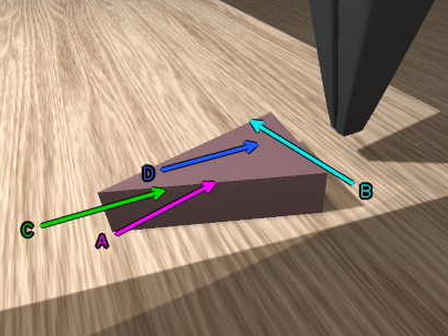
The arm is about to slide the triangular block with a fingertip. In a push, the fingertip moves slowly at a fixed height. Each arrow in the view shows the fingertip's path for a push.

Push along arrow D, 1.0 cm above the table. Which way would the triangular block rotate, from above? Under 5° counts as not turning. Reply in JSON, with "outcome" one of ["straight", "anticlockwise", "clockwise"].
{"outcome": "clockwise"}
